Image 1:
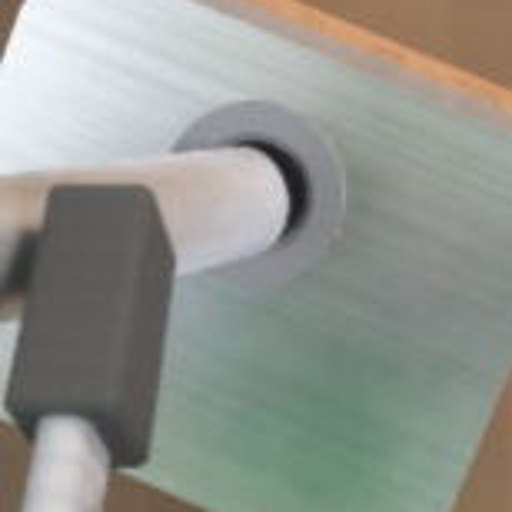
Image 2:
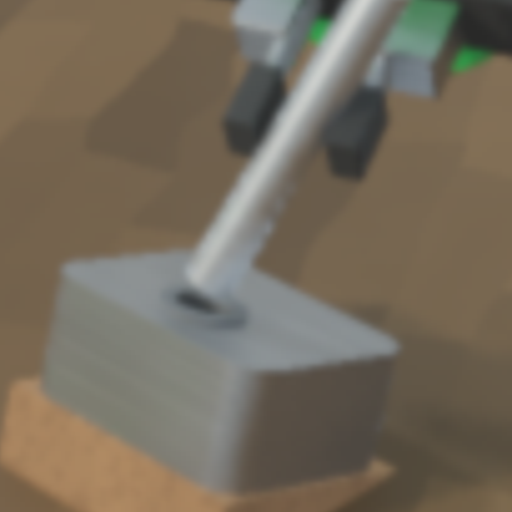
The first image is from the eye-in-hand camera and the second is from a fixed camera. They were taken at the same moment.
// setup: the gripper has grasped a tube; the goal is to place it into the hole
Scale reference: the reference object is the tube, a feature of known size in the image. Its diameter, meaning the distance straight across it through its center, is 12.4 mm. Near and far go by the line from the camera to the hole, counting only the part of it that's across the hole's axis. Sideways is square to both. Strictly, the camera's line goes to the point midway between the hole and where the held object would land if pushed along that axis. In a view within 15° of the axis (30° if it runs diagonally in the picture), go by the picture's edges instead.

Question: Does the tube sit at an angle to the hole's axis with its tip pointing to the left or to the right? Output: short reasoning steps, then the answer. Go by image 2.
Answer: Tip at [209, 281]
50 mm back along its center line: [312, 110]
If it were straight, that would be at [252, 78]
The difference has a component of 65.3 px to the right
At about 4.34 px/mm, that's 65.3 / 4.34 = 15.0 mm
Its back end leans asin(15.0 / 50) = 17° that way, so its tip points to the left
Answer: left

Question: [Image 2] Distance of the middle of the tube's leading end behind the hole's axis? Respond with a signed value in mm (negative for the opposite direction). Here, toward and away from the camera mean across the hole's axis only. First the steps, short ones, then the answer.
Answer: Image 2: tip at [209, 281], hole at [204, 303]
Image 1: tip at [240, 201], hole at [251, 194]
Let g be the gap along the axis, d the offset away from image 2's camera, and s the offset to the right in image 2
s ≈ 0.0 mm
In image 2 it looks 5.1 mm out along the axis: 0.95 g + 0.31 d = 5.1
In image 1 it looks 0.0 mm across the axis (down is positive): 0.98 d - 0.21 s = 0.0
Solving: g = 5.4 mm, d = 0.0 mm
Answer: 0.0

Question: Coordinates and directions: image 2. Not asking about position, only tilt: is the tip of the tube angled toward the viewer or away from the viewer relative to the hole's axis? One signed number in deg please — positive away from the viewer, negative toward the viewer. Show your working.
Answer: If it were straight, the tube would be seen about 73° from end-on
It's seen about 66° from end-on
Its back end leans 73 - 66 = 7° toward the viewer, so its tip points away from the viewer
Answer: +7

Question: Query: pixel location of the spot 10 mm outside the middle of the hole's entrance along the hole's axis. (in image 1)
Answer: [230, 207]

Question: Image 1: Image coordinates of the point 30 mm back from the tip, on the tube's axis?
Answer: [58, 237]

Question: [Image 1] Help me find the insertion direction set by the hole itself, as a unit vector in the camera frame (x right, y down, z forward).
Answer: [0.09, -0.09, 0.99]

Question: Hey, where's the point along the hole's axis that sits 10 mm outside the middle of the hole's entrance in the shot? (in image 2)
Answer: [212, 263]

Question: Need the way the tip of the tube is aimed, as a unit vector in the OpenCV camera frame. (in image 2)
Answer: [-0.49, 0.77, 0.40]

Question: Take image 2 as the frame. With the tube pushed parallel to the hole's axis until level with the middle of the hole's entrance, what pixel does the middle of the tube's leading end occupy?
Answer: [204, 303]

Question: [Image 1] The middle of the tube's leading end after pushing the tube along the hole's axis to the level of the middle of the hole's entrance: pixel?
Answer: [251, 194]

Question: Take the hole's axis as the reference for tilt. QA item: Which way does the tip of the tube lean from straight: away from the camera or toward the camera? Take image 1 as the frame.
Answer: The tip leans 16° toward the camera.

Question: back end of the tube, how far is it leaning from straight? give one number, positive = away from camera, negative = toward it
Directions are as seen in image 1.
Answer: +16°
